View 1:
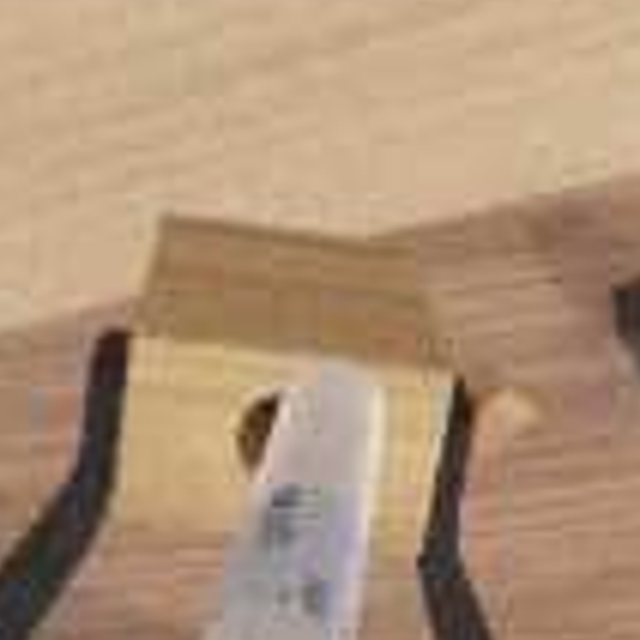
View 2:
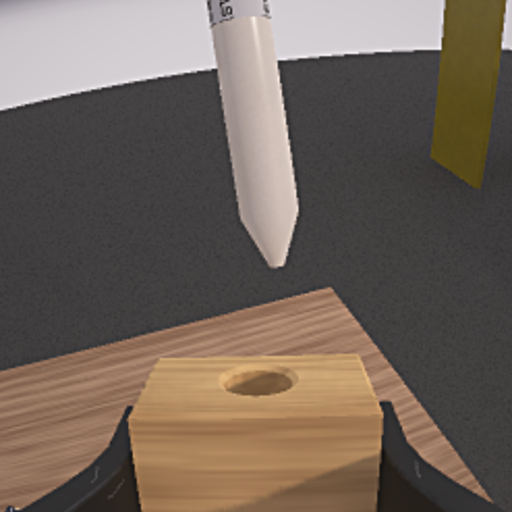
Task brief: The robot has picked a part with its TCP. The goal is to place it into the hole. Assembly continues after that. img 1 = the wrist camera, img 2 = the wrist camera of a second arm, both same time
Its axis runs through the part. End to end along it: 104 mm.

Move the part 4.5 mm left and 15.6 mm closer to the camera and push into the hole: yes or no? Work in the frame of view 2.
No. Tilt the part's rear end 7° right, pivoting on its tip. Then make that move, and push it straight in.

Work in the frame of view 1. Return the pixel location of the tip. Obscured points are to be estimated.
(338,382)

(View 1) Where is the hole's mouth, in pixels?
(284,441)

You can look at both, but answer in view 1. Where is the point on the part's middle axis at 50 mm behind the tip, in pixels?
(302,539)

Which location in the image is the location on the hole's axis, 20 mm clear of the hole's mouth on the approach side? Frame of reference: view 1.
(286,494)

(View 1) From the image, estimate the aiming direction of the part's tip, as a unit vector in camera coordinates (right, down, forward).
[0.14, -0.31, 0.94]

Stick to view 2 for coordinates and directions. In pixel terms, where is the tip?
(277,265)

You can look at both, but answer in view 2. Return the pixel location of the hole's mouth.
(258,378)

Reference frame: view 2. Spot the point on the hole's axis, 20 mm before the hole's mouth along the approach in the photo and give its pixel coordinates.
(254,279)

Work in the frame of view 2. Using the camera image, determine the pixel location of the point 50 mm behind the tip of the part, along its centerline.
(241,31)

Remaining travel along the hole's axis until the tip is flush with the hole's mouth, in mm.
19.3 mm

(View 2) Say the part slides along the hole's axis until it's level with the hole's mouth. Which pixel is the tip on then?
(278,350)

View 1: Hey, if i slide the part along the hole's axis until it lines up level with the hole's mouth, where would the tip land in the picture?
(331,339)
